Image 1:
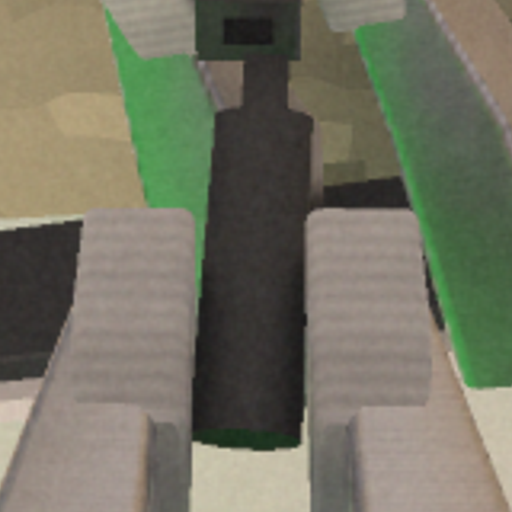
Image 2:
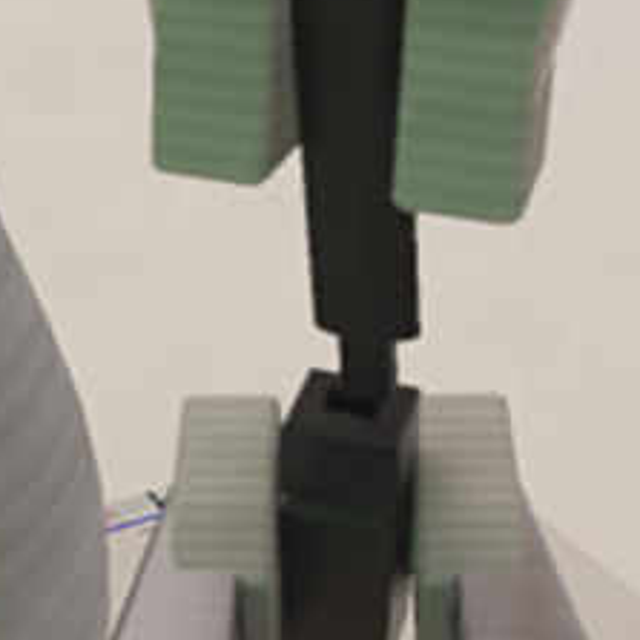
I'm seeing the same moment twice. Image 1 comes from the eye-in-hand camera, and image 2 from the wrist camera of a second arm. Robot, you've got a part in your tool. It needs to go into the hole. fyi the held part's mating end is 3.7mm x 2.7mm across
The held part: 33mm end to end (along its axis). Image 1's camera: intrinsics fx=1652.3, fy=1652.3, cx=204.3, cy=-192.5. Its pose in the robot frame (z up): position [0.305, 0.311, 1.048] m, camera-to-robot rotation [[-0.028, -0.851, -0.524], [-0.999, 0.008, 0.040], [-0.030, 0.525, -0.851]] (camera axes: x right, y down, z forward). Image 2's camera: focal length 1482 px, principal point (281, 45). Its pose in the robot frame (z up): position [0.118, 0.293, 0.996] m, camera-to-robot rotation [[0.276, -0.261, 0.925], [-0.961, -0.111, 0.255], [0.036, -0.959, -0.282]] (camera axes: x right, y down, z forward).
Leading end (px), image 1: (267, 63)
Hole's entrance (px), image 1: (248, 31)
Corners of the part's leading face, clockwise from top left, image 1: (244, 52), (289, 54), (289, 73), (244, 71)
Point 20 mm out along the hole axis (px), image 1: (247, 221)
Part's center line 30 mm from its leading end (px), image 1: (246, 402)
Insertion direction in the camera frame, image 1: [0.02, -0.61, 0.79]
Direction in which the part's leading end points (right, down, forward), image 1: [0.07, -0.69, 0.72]
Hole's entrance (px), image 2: (352, 402)
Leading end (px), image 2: (370, 388)
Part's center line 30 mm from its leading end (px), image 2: (349, 24)
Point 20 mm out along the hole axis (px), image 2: (361, 164)
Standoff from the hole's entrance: 2.5 mm
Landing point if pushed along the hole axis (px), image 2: (369, 416)
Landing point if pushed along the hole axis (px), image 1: (266, 42)
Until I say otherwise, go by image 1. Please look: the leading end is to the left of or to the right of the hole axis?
Right
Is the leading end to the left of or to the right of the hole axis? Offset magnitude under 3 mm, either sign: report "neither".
neither
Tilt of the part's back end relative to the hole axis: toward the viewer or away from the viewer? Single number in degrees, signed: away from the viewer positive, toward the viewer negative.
6
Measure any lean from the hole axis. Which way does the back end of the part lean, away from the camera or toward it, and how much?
Away from the camera, 6 degrees.
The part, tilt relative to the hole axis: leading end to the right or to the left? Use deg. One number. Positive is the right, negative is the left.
3
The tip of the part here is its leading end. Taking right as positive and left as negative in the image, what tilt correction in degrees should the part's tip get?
-3°
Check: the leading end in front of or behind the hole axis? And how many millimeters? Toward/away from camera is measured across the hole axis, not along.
Behind, 1.3 mm
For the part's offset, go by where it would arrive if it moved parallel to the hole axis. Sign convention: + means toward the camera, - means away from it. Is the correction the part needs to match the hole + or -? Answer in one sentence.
The correction is +.
